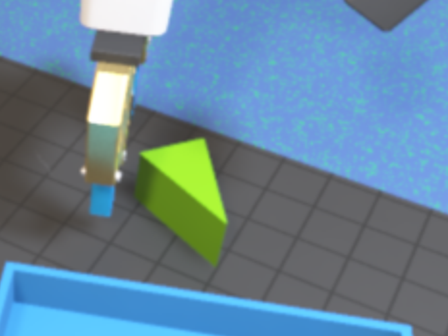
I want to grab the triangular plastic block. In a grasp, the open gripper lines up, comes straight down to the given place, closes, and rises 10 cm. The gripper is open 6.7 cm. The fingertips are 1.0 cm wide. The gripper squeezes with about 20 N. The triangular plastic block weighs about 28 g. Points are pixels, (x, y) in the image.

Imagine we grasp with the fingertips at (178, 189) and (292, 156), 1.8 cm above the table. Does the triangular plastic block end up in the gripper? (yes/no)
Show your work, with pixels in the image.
Way in: a finger hits the triangular plastic block at (184, 177).
Answer: no
